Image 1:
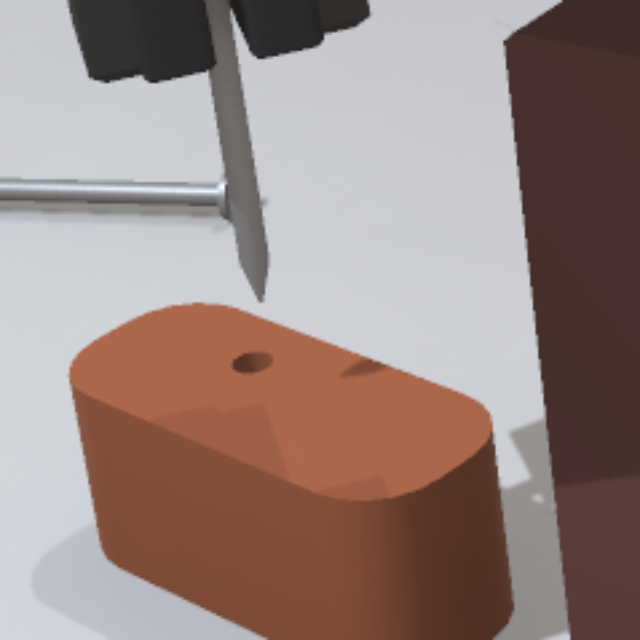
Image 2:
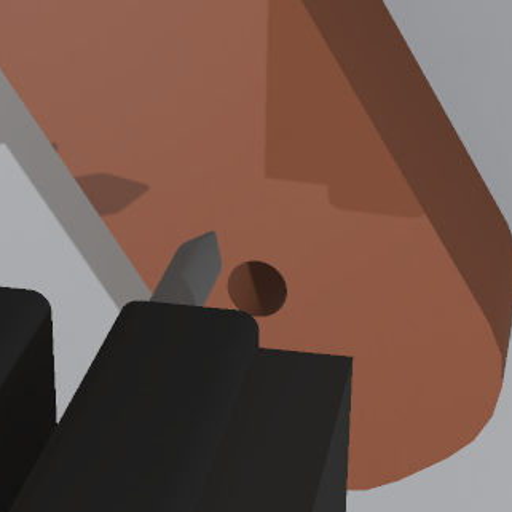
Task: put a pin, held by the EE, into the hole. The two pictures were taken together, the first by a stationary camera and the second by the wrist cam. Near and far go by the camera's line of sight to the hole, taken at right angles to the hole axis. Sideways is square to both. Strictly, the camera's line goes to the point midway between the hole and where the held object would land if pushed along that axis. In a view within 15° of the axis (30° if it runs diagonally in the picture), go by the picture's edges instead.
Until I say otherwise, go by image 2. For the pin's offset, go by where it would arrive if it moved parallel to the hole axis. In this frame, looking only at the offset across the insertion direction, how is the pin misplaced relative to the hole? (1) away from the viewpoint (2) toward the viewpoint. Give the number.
2
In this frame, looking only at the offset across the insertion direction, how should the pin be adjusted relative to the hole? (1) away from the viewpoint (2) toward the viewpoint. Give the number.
1
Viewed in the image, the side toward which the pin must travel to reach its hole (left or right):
Right
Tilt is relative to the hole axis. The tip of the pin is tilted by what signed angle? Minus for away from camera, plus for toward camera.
+2°
